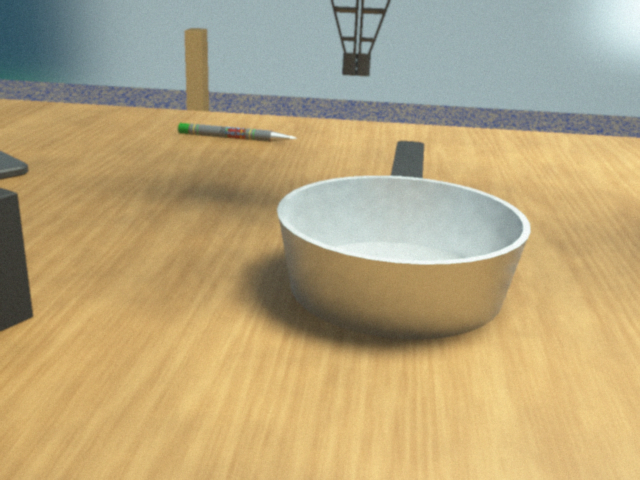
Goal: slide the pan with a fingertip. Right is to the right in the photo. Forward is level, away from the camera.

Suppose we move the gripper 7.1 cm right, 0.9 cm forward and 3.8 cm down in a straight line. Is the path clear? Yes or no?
Yes
